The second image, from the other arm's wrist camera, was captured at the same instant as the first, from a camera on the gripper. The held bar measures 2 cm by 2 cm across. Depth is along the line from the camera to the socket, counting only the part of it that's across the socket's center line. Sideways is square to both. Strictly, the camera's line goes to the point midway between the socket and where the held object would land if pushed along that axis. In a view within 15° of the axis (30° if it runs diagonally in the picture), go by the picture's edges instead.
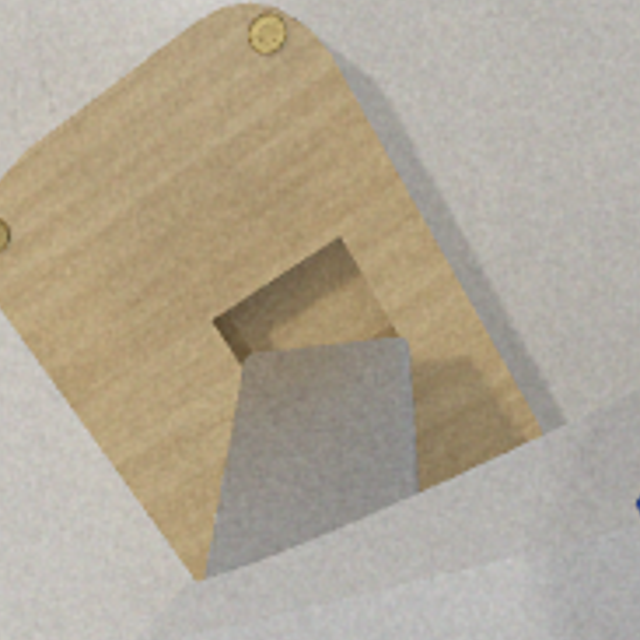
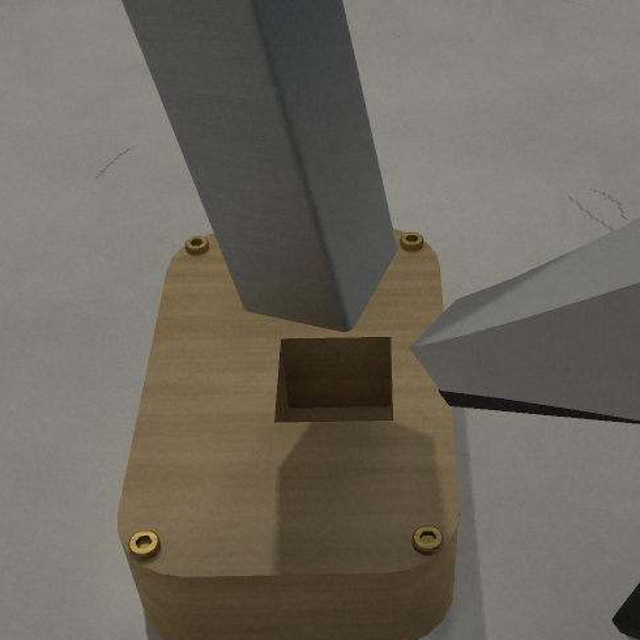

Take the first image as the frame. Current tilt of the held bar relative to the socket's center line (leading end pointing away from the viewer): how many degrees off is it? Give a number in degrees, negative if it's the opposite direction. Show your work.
Leading end at (331,419)
20 mm back along its center line: (327,500)
If it were straight, that would be at (348,479)
The difference has a component of 15.7 px away from the viewer
At about 8.22 px/mm, that's 15.7 / 8.22 = 1.9 mm
Its tail end leans asin(1.9 / 20) = 5° that way, so its leading end points toward the viewer
So: -5
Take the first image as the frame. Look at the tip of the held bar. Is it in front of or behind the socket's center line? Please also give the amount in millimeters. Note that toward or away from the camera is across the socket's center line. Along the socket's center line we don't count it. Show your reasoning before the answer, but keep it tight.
The first image: leading end at (331,419), socket at (312,339)
The second image: leading end at (321,277), socket at (334,378)
Let g be the gap along the axis, d the offset away from the first image's camera, and s the offset to the right in the first image
s ≈ -0.4 mm
In the first image it looks 10.1 mm out along the axis: 0.28 g + 0.96 d = 10.1
In the second image it looks 16.5 mm out along the axis: 0.68 g - 0.69 d - 0.24 s = 16.5
Solving: g = 26.9 mm, d = 2.7 mm
So: 2.7 mm behind
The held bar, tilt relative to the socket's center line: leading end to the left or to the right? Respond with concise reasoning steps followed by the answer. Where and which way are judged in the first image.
Leading end at (331,419)
20 mm back along its center line: (327,500)
If it were straight, that would be at (348,479)
The difference has a component of 25.6 px to the left
At about 9.12 px/mm, that's 25.6 / 9.12 = 2.8 mm
Its tail end leans asin(2.8 / 20) = 8° that way, so its leading end points to the right
So: Right
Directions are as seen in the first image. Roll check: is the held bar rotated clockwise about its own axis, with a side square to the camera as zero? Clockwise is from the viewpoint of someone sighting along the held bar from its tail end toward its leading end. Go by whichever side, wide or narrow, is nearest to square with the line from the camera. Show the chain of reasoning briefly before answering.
Across its leading end, its midline runs from (252,427) to (413,411)
Square to the camera, that would run from (251,417) to (413,420)
So it's rolled about 7° anticlockwise
So: No
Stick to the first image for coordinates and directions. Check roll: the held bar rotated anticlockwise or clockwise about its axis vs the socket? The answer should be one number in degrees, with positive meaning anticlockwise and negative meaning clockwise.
-25
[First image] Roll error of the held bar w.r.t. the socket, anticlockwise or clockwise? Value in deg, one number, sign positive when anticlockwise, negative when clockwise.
-25
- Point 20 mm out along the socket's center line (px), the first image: (324,382)
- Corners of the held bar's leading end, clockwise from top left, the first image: (242,354), (409,335), (417,481), (261,495)
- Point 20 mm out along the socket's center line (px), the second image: (329,297)
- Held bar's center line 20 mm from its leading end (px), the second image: (292,183)
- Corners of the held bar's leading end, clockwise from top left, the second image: (294,227), (400,245), (350,333), (240,310)
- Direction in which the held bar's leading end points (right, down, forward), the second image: [0.17, 0.65, 0.74]
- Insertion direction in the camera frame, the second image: [0.01, 0.71, 0.71]
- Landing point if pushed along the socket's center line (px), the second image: (328,387)
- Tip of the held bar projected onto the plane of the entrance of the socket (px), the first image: (314,357)
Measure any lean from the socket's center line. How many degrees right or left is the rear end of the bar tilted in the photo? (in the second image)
9° left.
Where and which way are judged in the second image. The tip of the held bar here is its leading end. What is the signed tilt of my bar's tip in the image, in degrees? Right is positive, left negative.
9°
